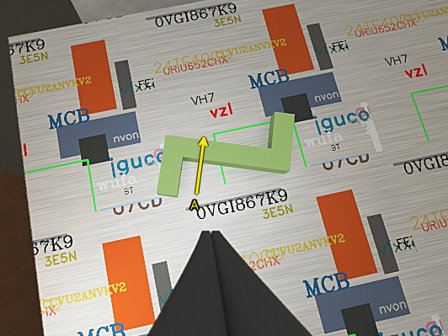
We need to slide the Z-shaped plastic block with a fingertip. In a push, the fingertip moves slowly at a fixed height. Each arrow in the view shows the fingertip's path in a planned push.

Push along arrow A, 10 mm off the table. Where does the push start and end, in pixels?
From (196, 193) to (203, 138)

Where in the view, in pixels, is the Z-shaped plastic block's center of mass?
(226, 154)

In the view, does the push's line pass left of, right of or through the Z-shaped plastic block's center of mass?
Left of it

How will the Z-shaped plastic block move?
It slides, and turns clockwise by about 20° (seen from above).
